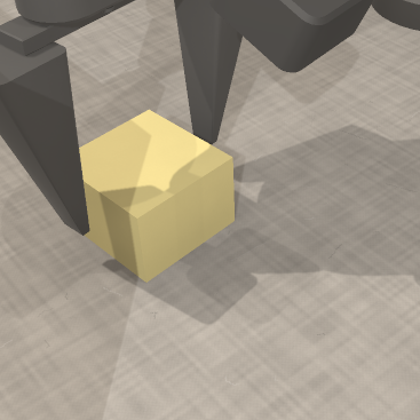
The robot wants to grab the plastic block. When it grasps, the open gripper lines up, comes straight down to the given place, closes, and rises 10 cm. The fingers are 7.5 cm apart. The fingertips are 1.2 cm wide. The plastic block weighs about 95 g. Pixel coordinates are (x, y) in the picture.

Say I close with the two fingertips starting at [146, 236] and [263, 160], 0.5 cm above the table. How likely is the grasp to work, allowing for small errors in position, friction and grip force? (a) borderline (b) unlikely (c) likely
b
